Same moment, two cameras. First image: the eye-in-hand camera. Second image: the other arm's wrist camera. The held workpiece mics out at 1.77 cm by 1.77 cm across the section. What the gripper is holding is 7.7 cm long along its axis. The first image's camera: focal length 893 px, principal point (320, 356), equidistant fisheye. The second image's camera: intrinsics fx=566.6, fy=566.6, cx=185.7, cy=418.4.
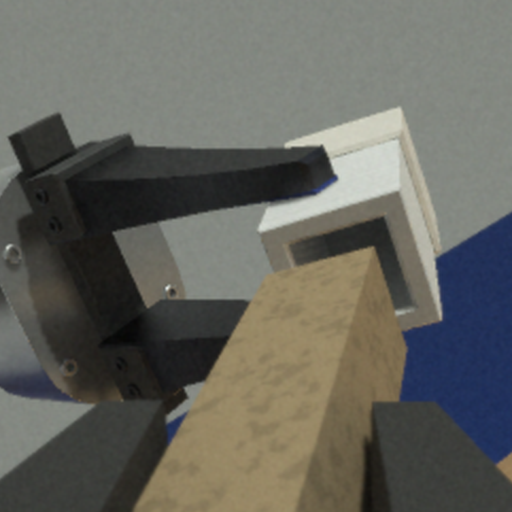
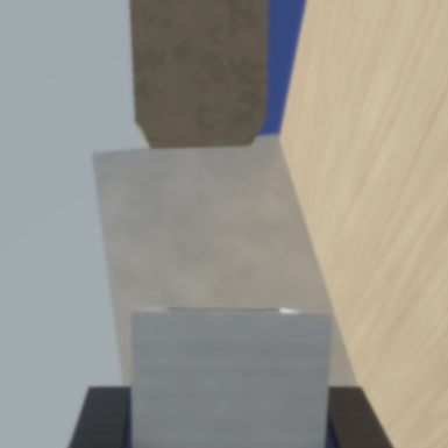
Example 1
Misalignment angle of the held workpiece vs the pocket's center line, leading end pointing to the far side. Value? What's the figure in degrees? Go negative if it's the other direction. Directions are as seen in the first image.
0
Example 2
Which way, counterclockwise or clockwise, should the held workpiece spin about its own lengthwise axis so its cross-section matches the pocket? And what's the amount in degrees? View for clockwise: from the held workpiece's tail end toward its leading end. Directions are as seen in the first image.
0°
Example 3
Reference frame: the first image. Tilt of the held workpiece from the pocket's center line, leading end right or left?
right
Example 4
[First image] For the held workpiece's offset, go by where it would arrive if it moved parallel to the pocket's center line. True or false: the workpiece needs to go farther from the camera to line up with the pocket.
True
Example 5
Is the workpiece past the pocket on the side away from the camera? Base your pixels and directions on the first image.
No
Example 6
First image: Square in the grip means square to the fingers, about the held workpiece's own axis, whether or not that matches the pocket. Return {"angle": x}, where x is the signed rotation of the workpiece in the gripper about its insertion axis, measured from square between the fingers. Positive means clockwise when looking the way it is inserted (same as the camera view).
{"angle": -19}
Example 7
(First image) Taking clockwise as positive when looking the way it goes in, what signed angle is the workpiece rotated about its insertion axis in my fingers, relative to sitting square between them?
-19°
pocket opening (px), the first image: (351, 276)
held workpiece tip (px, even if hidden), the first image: (337, 309)
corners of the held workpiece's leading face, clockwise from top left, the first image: (273, 276), (371, 250), (401, 343), (306, 365)
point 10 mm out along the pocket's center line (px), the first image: (349, 297)
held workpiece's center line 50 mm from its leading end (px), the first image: (275, 491)
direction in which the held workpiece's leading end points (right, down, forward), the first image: [0.15, -0.44, 0.89]
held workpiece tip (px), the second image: (200, 138)
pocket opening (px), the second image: (226, 309)
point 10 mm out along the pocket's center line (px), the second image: (227, 243)
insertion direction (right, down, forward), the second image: [-0.01, 0.98, 0.22]
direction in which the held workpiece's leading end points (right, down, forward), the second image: [0.03, 0.96, 0.29]
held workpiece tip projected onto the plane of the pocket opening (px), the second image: (197, 309)
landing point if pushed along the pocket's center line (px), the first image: (345, 254)
